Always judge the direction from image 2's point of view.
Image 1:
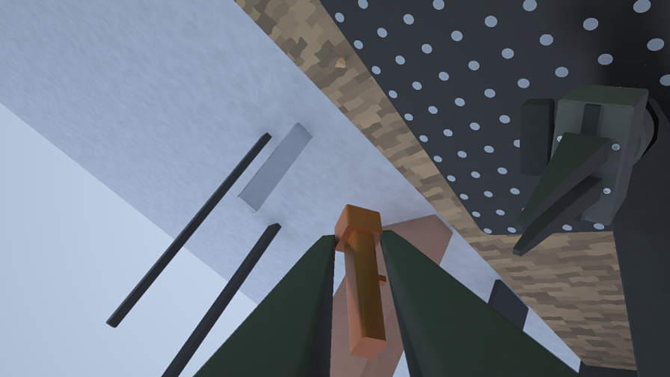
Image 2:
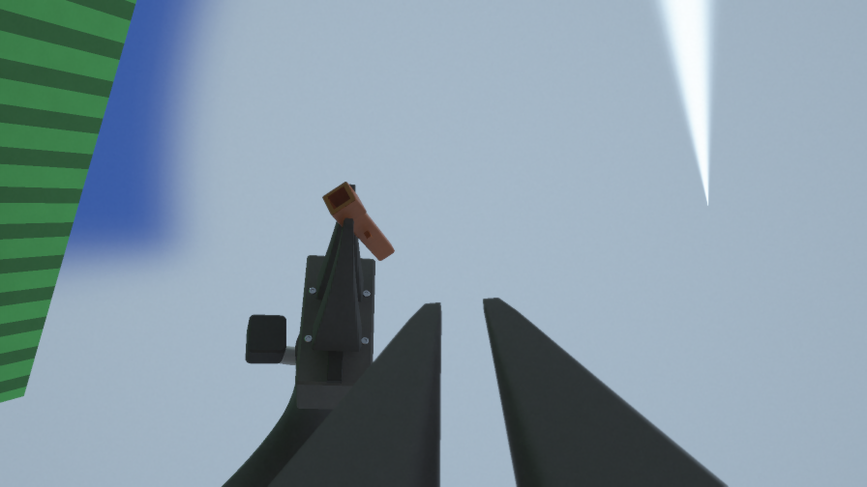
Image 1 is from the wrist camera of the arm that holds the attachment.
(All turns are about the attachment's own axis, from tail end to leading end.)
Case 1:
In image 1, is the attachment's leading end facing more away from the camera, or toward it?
away
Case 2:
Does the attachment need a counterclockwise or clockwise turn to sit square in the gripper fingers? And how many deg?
26° clockwise
